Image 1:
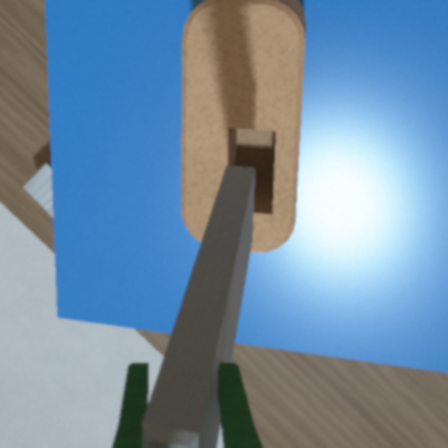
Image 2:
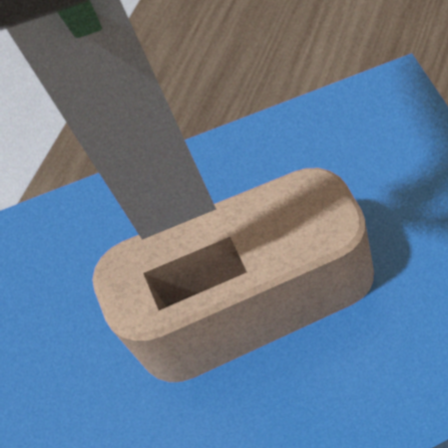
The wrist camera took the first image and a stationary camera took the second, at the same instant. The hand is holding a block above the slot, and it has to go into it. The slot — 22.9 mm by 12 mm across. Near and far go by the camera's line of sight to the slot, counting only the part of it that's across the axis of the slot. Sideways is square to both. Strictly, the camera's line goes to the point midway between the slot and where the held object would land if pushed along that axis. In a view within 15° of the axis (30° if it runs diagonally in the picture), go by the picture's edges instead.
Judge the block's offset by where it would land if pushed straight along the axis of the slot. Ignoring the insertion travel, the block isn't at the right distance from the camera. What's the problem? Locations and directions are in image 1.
It's too close to the camera.
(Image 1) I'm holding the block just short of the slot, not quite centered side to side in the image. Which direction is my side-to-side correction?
Rightward.
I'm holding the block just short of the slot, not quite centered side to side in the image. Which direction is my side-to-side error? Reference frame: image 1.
Leftward.
